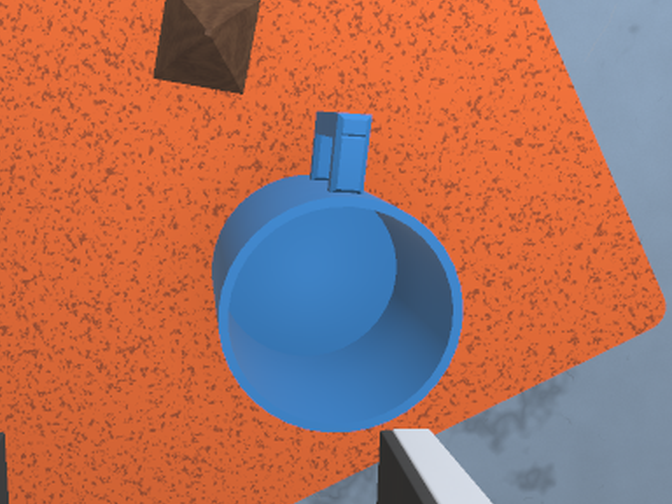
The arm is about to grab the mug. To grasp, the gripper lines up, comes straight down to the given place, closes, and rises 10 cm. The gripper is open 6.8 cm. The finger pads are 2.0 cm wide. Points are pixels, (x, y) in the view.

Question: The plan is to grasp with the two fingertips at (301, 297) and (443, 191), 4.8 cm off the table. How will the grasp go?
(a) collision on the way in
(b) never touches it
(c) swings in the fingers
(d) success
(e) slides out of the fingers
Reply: d
